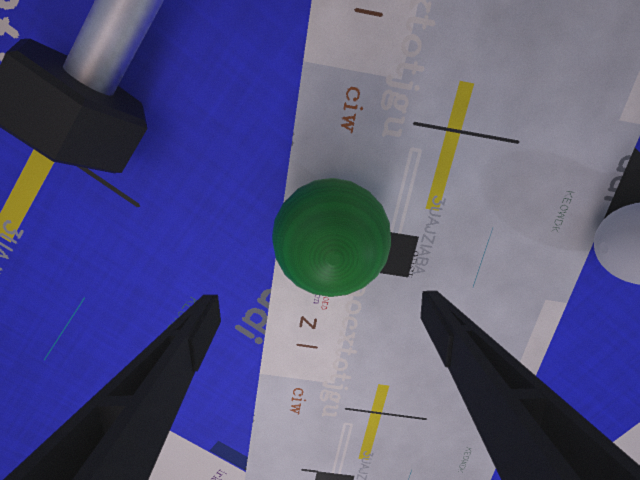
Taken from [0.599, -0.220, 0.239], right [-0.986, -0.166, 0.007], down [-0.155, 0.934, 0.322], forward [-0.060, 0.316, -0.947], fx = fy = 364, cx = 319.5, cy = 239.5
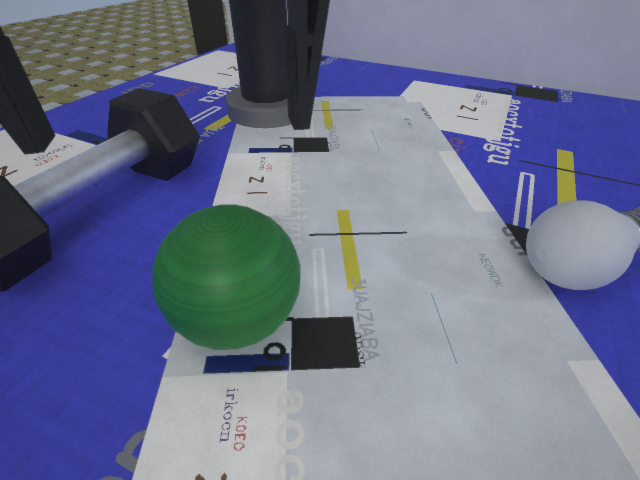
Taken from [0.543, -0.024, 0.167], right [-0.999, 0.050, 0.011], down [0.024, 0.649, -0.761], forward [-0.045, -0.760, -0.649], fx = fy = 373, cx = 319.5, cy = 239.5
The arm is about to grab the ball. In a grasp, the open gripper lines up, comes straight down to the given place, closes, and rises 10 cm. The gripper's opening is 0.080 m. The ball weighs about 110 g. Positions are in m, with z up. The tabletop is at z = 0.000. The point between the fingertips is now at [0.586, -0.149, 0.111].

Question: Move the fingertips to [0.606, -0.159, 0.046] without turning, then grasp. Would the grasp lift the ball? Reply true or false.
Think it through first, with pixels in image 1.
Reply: Open fingertips: [214, 229] and [358, 226]
Their height above the table: 0.046 m
Way in: a finger hits the ball at [363, 247].
Answer: false
